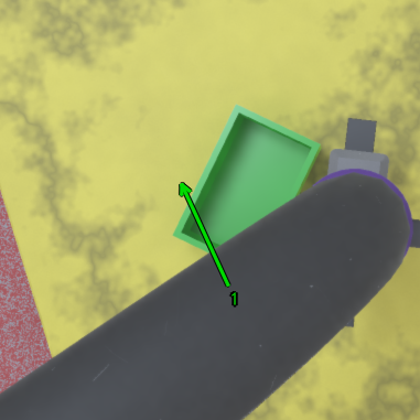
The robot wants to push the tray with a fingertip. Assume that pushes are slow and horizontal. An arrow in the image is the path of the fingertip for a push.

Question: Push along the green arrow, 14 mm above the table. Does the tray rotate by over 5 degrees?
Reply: Yes
